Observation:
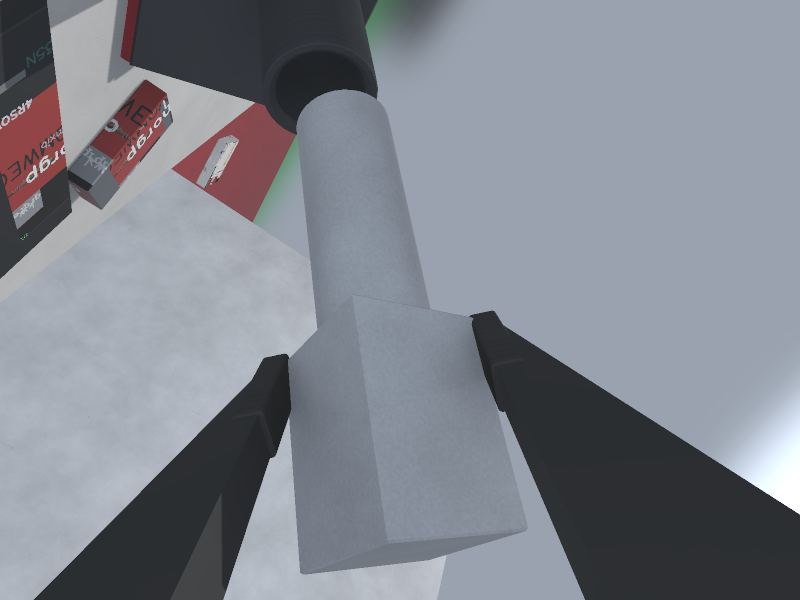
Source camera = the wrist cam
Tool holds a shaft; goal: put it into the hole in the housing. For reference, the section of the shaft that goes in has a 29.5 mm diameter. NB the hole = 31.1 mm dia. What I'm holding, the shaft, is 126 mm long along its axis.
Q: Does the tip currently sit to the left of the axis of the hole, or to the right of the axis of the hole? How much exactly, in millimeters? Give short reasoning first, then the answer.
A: Tip at (343, 128), hole at (321, 95)
Gap along the axis ≈ 21.8 mm
Pushed straight in, it lands at (336, 83)
Its miss has a component of 16.5 px right
Scale that way ≈ 2.94 px/mm
Offset = 16.5 / 2.94 = 5.6 mm
So: right, 5.6 mm
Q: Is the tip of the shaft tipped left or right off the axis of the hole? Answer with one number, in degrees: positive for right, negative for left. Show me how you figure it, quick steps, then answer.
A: Tip at (343, 128)
50 mm back along its center line: (364, 256)
If it were straight, that would be at (363, 256)
The difference has a component of 0.3 px right
At about 3.64 px/mm, that's 0.3 / 3.64 = 0.1 mm
Its back end leans asin(0.1 / 50) = 0° that way
So: 0
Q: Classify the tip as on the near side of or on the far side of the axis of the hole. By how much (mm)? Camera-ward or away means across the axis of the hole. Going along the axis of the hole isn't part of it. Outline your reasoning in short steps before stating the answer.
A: Tip at (343, 128), hole at (321, 95)
Gap along the axis ≈ 21.8 mm
Pushed straight in, it lands at (336, 83)
Its miss has a component of 10.7 px to the near side
Scale that way ≈ 2.47 px/mm
Offset = 10.7 / 2.47 = 4.3 mm
So: near side, 4.3 mm
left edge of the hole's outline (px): (276, 101)
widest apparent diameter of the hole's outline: 91 px
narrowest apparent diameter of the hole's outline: 75 px
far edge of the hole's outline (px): (327, 130)
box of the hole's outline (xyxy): [275, 55, 366, 130]
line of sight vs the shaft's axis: 43°
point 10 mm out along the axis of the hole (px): (324, 115)
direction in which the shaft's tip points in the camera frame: [-0.16, -0.86, 0.48]
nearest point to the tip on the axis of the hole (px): (327, 140)
